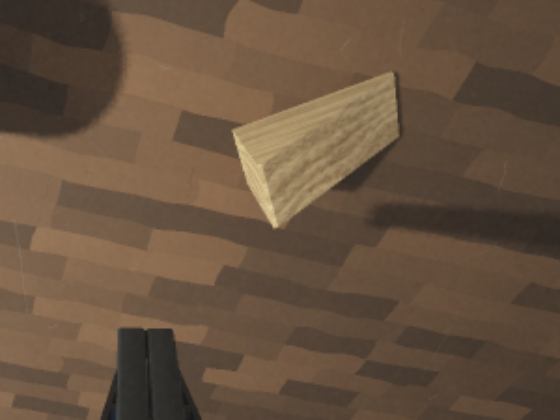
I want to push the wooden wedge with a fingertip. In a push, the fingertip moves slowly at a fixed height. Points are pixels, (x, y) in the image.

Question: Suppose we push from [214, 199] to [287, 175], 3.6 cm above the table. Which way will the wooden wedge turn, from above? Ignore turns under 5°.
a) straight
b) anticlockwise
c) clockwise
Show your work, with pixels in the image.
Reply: In the image, it goes mostly right.
The center of mass is at [303, 151]. Projected to the push's height, it's at [319, 166].
The push's line passes through the center of mass.
Pushing right, through the center of mass, slides it with almost no turn.
Answer: a
